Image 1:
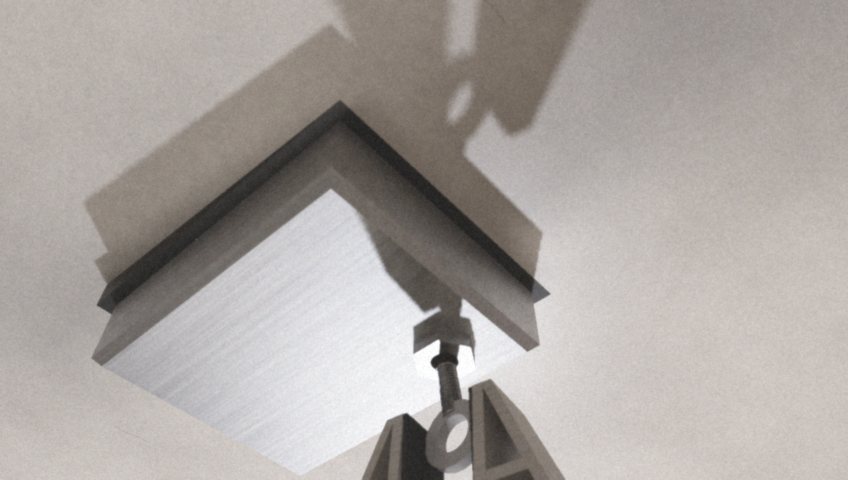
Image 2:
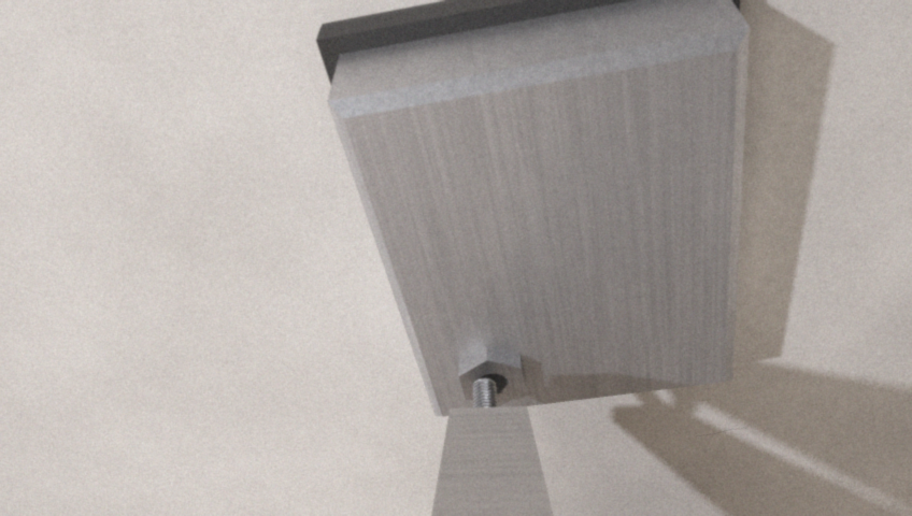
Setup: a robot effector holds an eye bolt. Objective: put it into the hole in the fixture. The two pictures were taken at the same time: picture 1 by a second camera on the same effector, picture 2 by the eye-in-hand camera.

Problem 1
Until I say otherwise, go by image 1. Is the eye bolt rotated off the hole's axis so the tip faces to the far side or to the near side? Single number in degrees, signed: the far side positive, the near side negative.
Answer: 5
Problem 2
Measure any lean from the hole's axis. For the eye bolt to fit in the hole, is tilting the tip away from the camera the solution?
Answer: No
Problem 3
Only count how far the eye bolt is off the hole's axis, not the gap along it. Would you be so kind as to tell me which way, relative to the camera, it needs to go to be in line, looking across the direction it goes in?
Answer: Toward the camera
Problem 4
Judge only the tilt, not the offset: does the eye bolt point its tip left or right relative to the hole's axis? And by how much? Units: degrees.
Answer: Left, 5°
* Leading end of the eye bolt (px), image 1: (446, 369)
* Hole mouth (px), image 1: (444, 362)
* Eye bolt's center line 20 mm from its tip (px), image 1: (460, 459)
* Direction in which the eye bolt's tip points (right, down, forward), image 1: [-0.09, -0.57, 0.82]
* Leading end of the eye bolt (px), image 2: (484, 384)
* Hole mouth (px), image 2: (492, 384)
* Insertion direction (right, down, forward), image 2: [0.00, -0.64, 0.77]
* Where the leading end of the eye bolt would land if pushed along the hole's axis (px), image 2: (484, 382)
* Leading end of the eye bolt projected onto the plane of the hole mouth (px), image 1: (446, 367)
